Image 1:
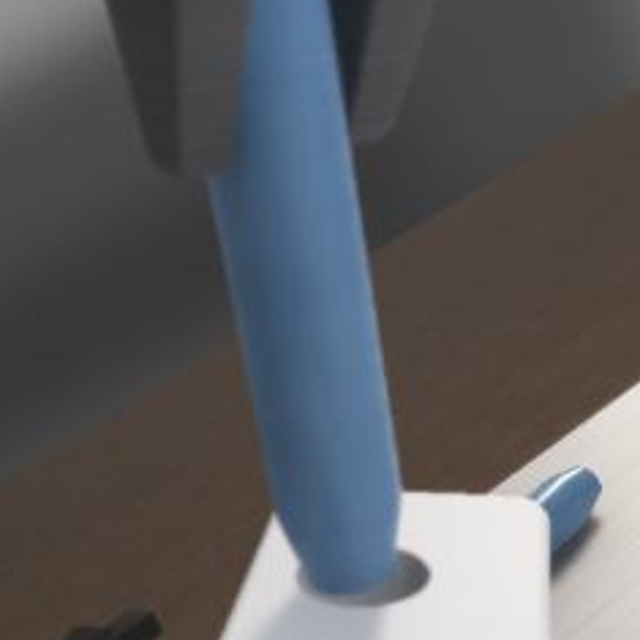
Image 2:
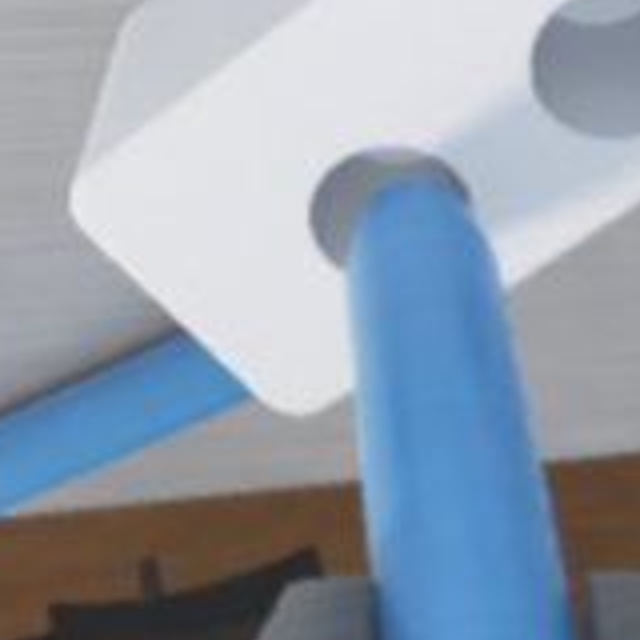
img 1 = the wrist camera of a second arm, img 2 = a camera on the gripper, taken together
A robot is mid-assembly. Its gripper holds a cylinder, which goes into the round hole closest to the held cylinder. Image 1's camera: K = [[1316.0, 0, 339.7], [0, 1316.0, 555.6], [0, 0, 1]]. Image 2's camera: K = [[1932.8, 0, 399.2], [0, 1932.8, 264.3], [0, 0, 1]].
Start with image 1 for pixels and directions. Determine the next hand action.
Tilt the cylinder's tail end 8° to the right, pivoting on its leading end. Move the cylinder 1 mm to the right and 1 mm away from the viewer. Then guide it straight in.
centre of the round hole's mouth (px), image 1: [363, 574]
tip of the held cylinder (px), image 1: [351, 573]
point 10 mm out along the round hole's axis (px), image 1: [362, 495]
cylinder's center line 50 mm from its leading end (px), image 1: [271, 124]
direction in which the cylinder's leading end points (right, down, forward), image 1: [0.16, 0.88, 0.45]
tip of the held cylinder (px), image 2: [413, 221]
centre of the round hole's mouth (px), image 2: [391, 218]
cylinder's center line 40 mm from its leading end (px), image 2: [460, 533]
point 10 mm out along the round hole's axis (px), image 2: [389, 276]
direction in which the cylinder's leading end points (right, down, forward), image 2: [-0.09, -0.62, 0.78]
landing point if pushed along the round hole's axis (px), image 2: [413, 217]
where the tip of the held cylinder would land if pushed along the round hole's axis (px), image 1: [351, 580]
